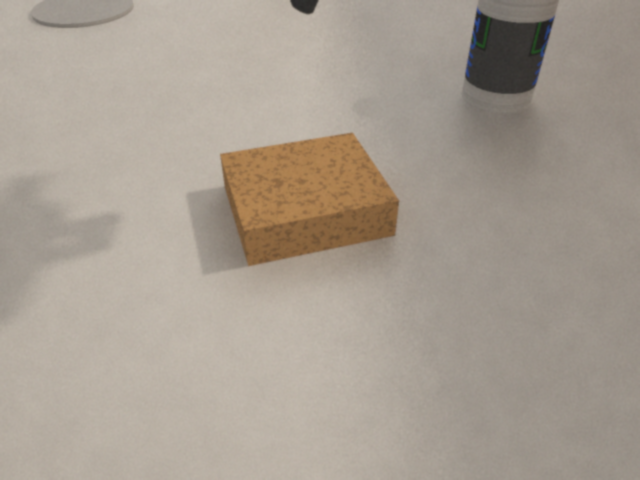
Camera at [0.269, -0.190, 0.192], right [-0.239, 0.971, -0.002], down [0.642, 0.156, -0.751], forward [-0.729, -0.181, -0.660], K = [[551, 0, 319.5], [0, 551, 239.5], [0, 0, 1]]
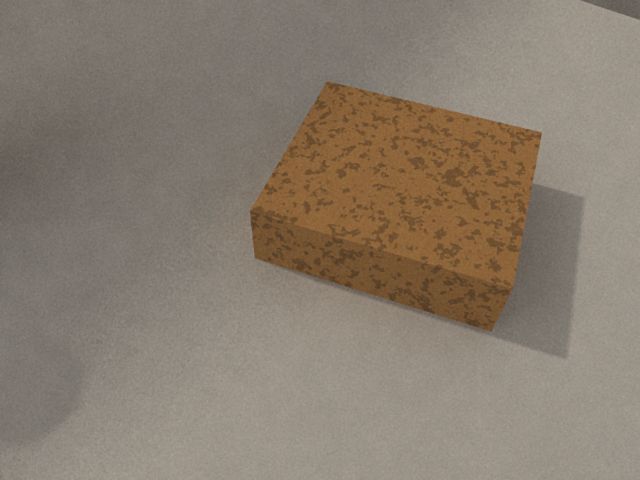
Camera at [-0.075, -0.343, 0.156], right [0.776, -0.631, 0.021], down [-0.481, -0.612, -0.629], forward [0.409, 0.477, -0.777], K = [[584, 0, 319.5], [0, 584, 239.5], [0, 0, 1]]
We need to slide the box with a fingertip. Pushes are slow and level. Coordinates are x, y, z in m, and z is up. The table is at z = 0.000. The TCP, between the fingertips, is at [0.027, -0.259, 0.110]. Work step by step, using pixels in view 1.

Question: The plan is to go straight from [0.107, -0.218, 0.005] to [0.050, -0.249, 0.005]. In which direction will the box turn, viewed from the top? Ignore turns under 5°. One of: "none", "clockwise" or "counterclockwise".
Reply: Center of mass: [305, 193]
Path: [347, 310] to [310, 221]
Looking along the push, its line passes 0.002 m left of the center of mass.
That leaves almost no lever to turn it.
Answer: none
